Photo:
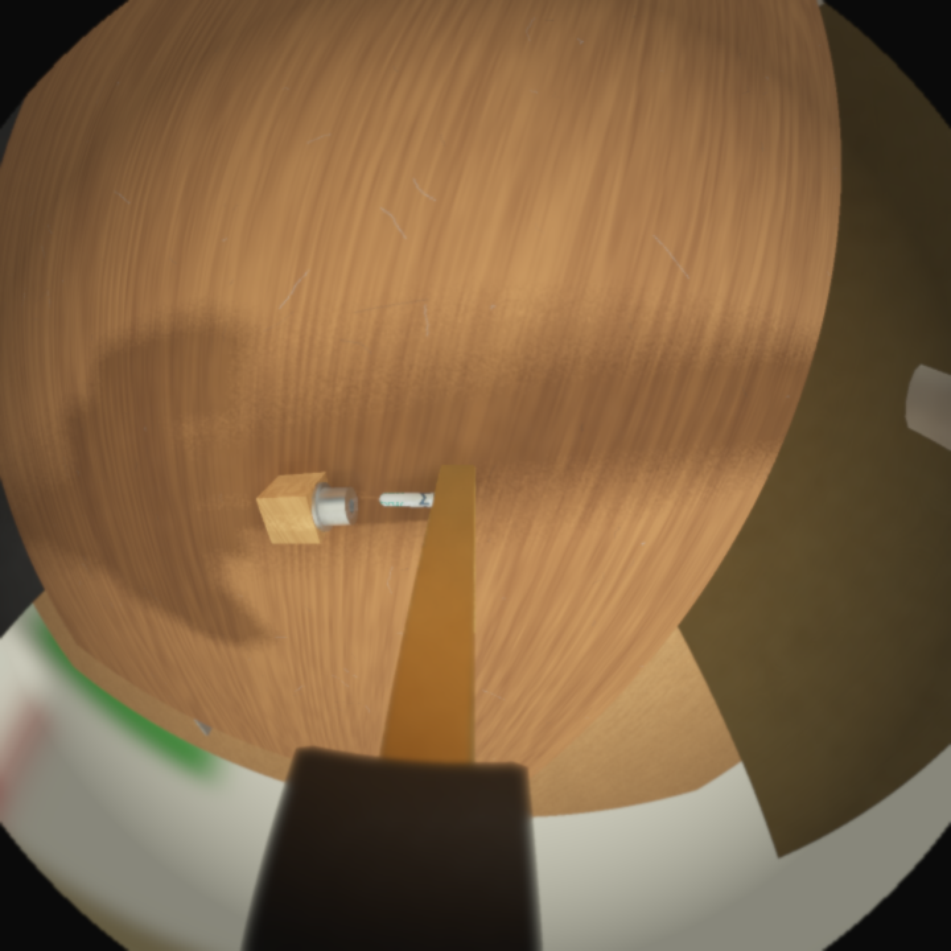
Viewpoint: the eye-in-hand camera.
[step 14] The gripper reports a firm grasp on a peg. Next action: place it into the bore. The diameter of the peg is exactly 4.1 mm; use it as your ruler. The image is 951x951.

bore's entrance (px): (351, 505)
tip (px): (380, 499)
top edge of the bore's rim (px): (351, 498)
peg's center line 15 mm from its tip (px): (426, 499)
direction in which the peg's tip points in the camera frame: [-1.00, 0.00, 0.00]
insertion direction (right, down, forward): [-1.00, 0.06, 0.02]
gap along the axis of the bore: 9.3 mm
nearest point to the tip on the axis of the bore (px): (379, 504)
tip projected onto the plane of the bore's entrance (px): (353, 500)
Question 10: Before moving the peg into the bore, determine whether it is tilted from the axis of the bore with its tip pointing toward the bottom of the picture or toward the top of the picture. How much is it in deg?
up, 3°
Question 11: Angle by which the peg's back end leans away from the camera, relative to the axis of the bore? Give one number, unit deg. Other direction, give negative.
+2
